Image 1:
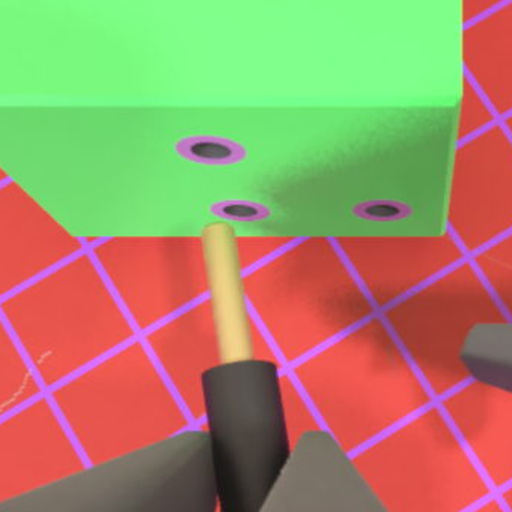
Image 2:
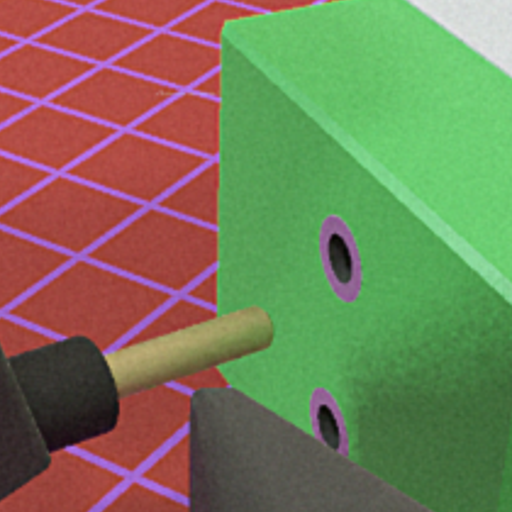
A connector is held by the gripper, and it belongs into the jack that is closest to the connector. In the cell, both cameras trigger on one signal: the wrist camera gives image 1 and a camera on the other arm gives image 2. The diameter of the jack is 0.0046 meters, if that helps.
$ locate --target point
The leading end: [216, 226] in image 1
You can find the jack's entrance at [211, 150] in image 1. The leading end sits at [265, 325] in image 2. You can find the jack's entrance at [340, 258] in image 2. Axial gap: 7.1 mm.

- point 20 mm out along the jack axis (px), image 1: [205, 321]
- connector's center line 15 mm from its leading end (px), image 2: [122, 373]
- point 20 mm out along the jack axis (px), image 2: [130, 308]
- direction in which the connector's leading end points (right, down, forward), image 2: [0.85, -0.28, 0.45]
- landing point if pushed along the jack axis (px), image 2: [336, 308]
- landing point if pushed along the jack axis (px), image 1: [218, 169]

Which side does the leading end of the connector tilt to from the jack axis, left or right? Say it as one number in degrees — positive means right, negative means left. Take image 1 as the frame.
-10

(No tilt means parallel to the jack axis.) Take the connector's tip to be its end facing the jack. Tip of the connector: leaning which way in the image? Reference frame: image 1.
Left

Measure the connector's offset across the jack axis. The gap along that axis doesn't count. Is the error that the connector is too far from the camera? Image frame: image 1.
Yes

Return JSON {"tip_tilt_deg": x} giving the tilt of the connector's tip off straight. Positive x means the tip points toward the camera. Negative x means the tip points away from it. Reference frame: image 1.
{"tip_tilt_deg": -5}

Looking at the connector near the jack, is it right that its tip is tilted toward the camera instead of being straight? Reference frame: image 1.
No

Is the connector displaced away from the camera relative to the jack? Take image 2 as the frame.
Yes
